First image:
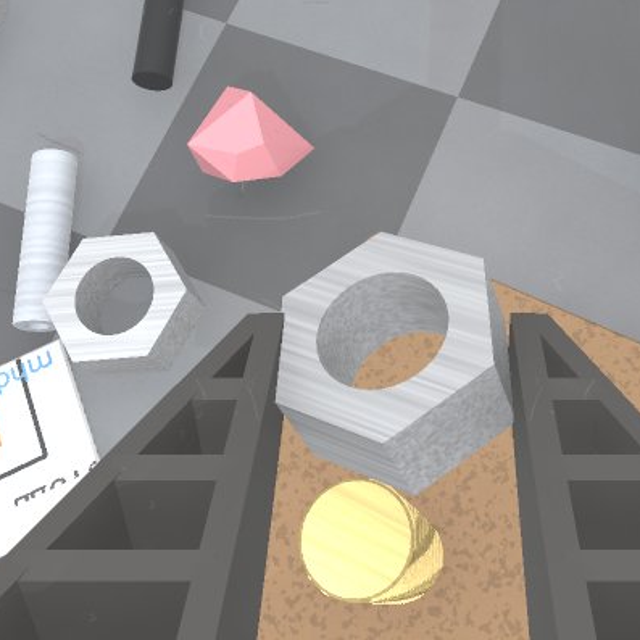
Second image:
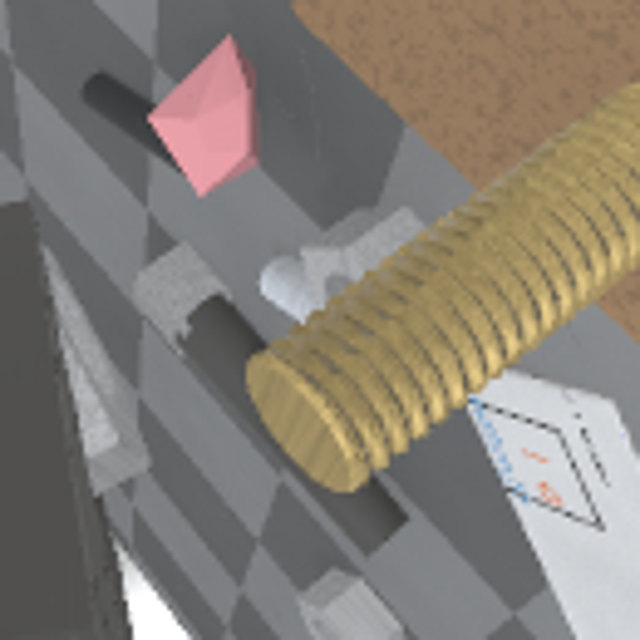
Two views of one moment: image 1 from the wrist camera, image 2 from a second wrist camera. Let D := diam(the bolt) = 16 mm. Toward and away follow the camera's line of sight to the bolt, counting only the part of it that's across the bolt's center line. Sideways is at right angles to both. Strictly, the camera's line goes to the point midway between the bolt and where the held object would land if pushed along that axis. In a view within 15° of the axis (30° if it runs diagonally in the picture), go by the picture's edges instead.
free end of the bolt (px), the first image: (355, 538)
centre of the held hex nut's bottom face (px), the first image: (411, 386)
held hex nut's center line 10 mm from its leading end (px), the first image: (390, 344)
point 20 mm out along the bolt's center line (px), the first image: (329, 528)
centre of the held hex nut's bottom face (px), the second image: (83, 337)
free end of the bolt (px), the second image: (296, 427)
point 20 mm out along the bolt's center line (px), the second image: (132, 552)
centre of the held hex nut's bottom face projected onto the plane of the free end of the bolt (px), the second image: (169, 278)
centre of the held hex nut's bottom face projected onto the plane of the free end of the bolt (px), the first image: (419, 402)
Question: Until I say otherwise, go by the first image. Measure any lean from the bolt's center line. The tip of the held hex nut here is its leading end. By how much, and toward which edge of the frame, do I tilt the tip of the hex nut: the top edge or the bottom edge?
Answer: 19° toward the top edge
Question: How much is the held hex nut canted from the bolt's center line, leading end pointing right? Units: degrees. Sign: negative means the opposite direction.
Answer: +10
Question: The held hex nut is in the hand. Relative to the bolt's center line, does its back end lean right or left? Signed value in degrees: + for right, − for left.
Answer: -10
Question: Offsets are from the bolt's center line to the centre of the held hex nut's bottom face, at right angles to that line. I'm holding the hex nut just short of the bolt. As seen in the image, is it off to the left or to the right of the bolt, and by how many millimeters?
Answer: To the right, 8 mm
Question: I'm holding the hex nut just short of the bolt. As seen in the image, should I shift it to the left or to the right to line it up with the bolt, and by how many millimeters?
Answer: To the left, 8 mm
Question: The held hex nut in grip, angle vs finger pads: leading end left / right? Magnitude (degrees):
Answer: right, 15°
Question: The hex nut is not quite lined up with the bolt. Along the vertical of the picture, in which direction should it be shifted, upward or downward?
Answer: Downward
